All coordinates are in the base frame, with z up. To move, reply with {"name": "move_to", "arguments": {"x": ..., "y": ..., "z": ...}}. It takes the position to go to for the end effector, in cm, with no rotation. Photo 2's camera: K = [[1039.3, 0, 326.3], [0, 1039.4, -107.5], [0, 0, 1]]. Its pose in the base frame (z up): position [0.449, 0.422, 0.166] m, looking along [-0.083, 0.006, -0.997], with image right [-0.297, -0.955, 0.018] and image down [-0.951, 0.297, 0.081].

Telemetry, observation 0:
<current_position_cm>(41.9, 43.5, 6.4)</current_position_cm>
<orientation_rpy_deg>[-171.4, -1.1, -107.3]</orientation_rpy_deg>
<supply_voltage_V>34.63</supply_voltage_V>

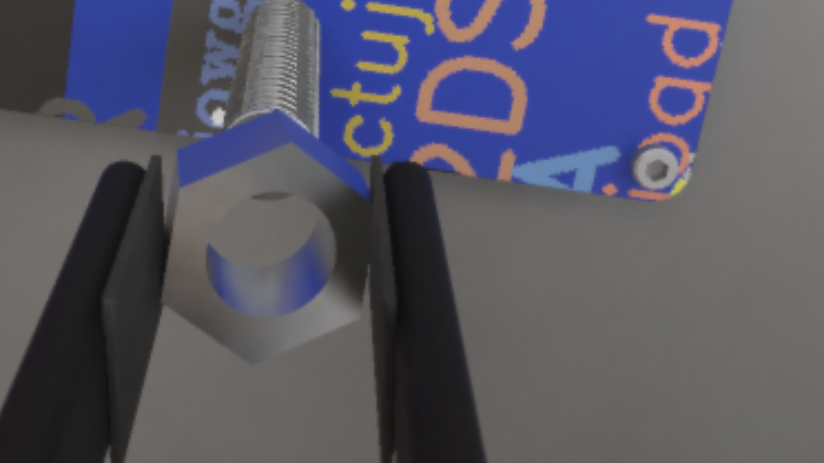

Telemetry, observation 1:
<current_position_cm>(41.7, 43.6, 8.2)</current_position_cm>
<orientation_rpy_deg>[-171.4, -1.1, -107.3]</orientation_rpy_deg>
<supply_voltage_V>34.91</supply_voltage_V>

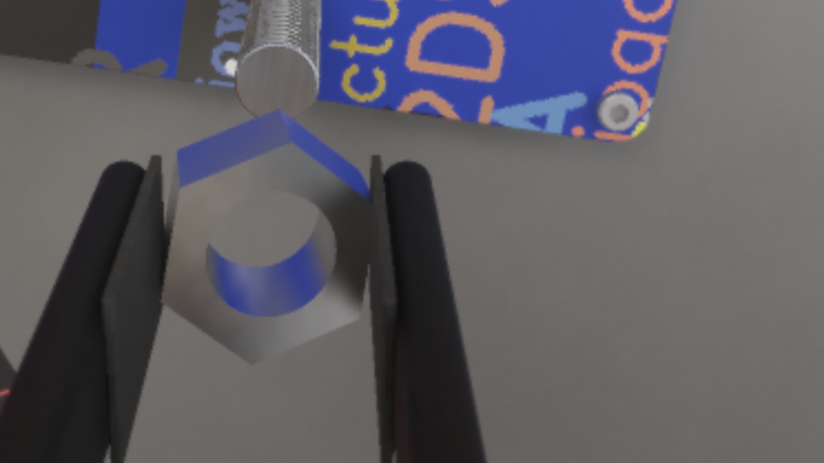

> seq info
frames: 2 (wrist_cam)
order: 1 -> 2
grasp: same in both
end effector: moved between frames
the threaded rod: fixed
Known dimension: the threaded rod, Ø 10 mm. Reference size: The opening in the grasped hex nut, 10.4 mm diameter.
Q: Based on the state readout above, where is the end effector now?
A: (41.7, 43.6, 8.2)

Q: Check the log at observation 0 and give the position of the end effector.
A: (41.9, 43.5, 6.4)

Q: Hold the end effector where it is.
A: {"name": "move_to", "arguments": {"x": 41.7, "y": 43.6, "z": 8.2}}

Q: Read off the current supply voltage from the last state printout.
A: 34.91 V
